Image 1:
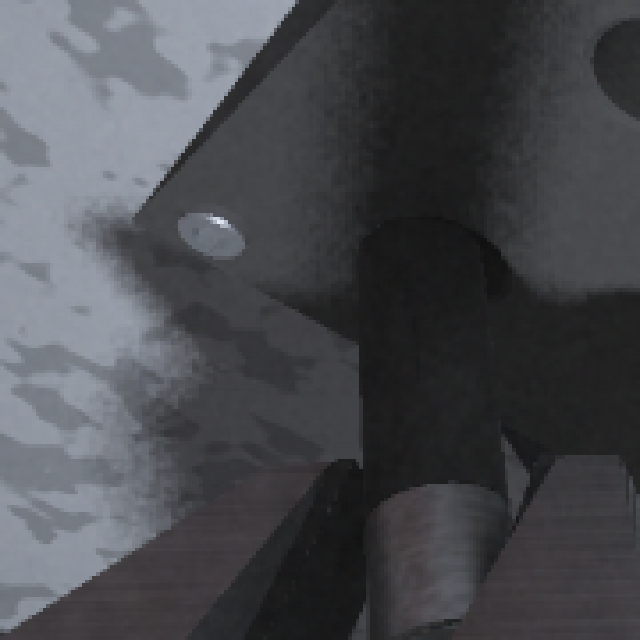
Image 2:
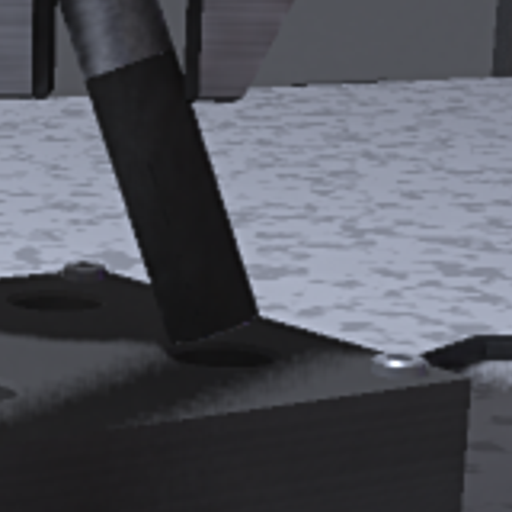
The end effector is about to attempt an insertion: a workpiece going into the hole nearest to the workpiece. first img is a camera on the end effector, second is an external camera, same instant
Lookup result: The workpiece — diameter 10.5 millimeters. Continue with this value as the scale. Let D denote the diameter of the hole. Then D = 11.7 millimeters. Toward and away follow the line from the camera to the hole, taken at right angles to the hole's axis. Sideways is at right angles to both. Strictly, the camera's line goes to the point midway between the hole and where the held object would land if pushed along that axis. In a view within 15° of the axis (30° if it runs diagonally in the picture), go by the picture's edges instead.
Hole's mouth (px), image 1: [442, 265]
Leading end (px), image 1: [419, 256]
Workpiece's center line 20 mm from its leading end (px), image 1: [431, 418]
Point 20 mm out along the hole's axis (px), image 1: [364, 420]
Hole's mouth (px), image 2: [223, 354]
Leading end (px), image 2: [215, 330]
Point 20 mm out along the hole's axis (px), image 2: [231, 179]
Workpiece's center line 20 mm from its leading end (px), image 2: [160, 160]
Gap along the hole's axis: 3.8 mm
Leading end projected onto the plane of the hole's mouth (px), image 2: [213, 363]
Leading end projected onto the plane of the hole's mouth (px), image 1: [433, 229]

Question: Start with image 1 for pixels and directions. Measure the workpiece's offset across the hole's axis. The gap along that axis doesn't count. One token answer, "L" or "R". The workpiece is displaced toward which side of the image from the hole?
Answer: L

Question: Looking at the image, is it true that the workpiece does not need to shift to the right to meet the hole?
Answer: No

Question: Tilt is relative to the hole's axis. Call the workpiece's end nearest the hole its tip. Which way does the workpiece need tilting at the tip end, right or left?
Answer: Right

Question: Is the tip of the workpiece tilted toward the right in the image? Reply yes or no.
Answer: no

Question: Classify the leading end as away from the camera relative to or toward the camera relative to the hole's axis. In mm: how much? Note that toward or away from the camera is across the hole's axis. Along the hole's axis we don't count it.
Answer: 4.3 mm toward

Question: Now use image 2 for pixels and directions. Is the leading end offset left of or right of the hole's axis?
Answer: Left

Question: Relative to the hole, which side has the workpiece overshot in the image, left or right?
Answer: Left

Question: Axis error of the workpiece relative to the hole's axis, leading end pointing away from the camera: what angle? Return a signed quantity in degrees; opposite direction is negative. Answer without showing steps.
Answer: -5.4

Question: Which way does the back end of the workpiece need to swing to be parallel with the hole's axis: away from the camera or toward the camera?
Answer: Toward
